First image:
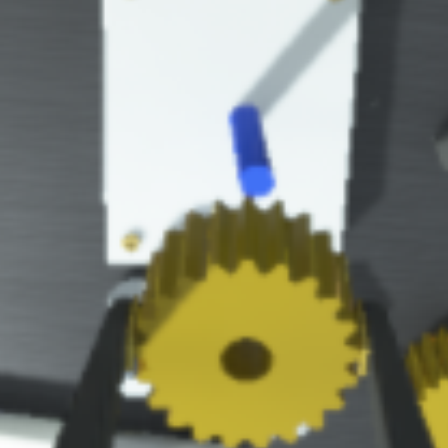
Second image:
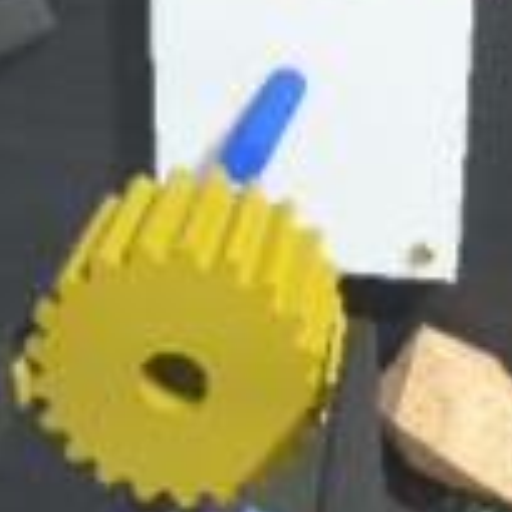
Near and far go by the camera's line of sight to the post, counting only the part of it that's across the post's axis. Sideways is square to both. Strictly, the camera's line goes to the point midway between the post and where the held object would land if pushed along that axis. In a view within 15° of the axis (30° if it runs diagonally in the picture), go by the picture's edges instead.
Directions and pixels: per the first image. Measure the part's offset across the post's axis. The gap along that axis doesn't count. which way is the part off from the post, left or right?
left
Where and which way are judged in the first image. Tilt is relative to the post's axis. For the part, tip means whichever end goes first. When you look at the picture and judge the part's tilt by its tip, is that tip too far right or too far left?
The tip is too far right.
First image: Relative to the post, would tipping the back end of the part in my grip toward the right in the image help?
Yes
